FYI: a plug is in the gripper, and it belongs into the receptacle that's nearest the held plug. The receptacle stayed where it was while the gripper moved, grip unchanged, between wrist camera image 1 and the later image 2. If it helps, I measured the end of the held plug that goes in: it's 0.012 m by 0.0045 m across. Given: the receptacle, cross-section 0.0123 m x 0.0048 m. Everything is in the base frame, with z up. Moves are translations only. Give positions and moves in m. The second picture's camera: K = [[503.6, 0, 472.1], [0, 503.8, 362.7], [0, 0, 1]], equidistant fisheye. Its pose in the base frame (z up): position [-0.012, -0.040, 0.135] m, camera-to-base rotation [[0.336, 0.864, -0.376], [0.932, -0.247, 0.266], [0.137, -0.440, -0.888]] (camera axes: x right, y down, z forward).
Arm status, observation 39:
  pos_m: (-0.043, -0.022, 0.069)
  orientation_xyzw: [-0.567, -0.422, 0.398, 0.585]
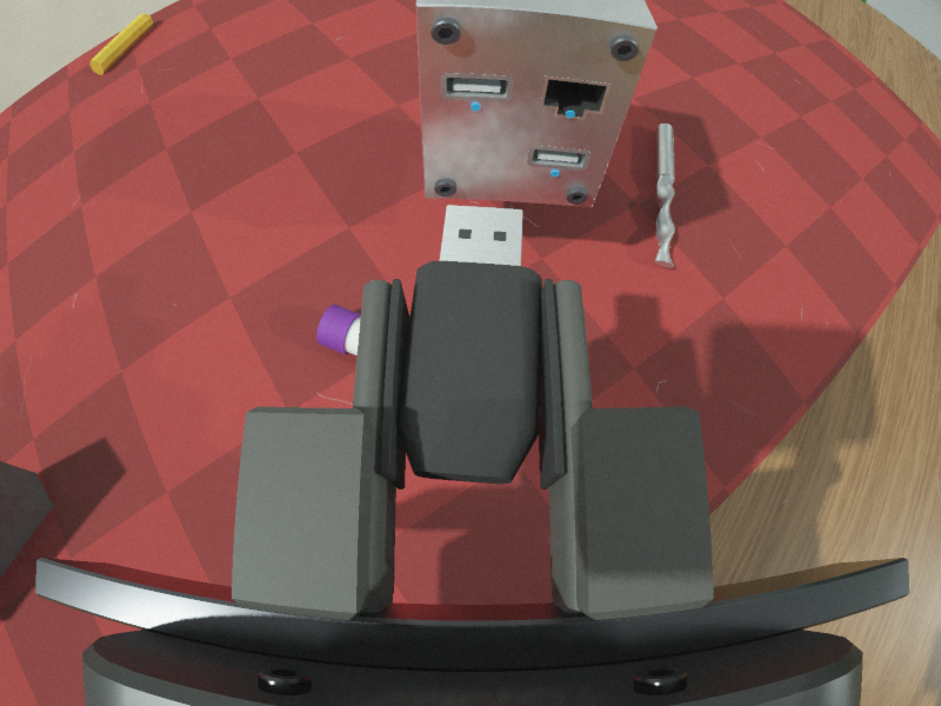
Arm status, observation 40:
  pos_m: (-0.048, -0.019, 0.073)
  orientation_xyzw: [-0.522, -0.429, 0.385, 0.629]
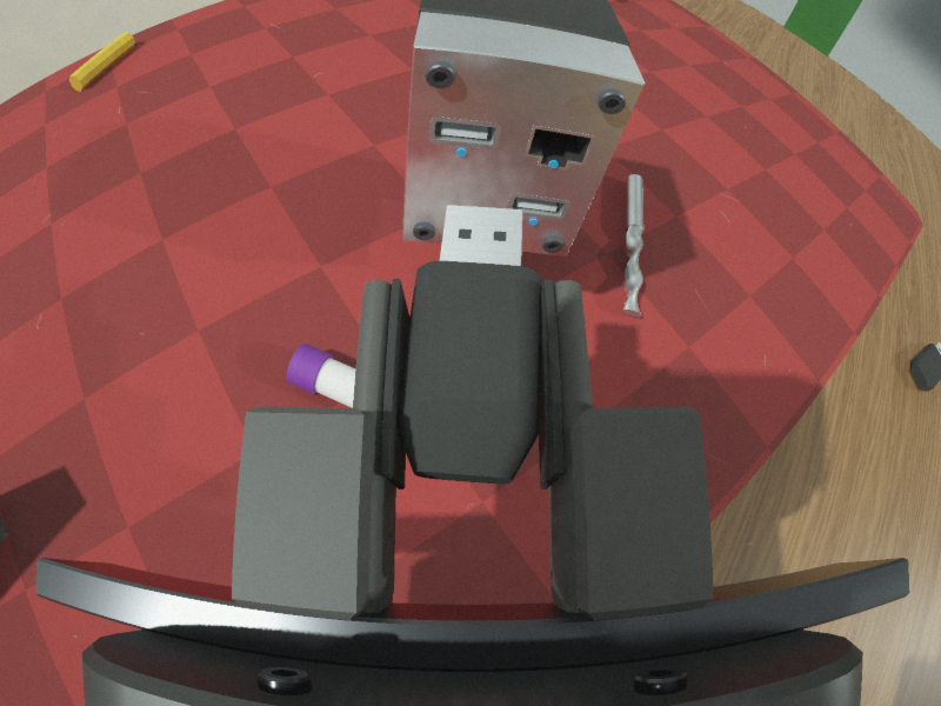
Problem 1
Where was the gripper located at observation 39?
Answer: (-0.043, -0.022, 0.069)
